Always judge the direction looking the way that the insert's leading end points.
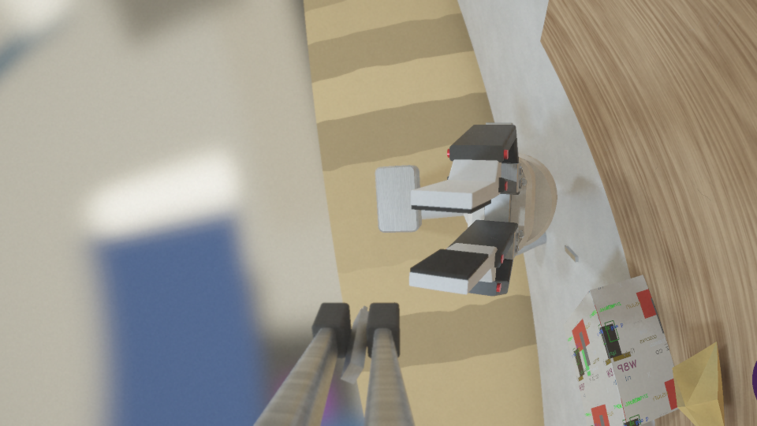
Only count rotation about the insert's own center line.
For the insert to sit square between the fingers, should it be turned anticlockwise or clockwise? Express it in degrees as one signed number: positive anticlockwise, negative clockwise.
28
